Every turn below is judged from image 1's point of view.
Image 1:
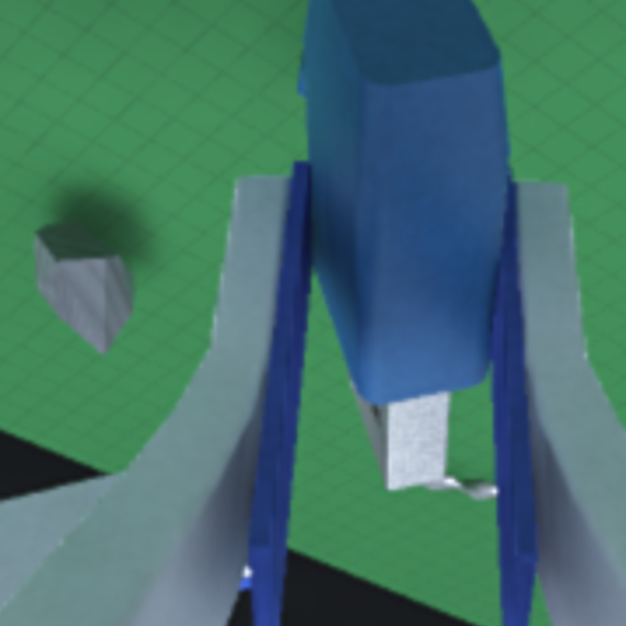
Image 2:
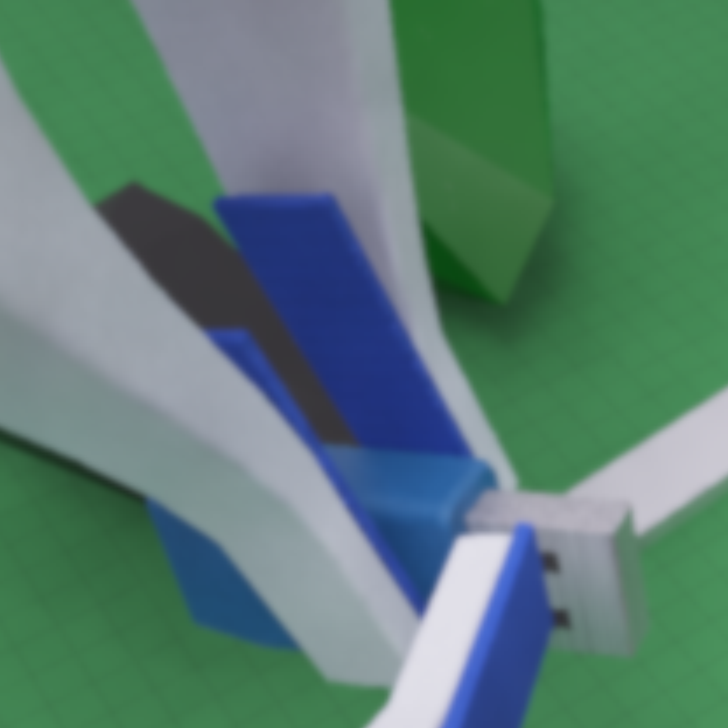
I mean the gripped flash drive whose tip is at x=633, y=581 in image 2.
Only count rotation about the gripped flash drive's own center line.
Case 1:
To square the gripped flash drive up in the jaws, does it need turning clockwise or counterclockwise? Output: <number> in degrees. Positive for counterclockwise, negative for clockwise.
-17
